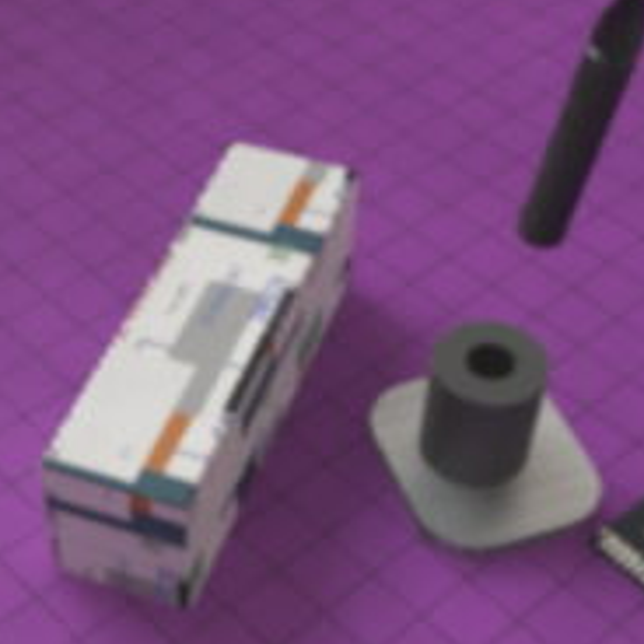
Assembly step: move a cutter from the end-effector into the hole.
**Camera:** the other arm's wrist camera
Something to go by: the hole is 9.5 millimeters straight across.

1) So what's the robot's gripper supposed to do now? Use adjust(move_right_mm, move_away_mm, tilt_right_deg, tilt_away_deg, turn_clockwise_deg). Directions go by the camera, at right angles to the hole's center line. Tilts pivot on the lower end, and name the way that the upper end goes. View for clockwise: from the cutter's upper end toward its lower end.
adjust(-3.4, -7.8, -8, -11, 0)
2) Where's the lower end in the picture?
(537, 238)
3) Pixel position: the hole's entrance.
(490, 361)
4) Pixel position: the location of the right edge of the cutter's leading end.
(556, 244)
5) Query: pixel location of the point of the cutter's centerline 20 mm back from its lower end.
(578, 135)
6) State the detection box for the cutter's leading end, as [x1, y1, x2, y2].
[519, 227, 555, 249]
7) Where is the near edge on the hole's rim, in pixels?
(486, 379)
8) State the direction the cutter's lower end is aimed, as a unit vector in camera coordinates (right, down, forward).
[-0.18, 0.71, 0.68]
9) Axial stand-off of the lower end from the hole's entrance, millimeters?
23.7 mm
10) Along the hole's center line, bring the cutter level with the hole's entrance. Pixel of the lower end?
(515, 335)
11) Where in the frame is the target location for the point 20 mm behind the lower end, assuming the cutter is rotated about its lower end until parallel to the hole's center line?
(558, 143)
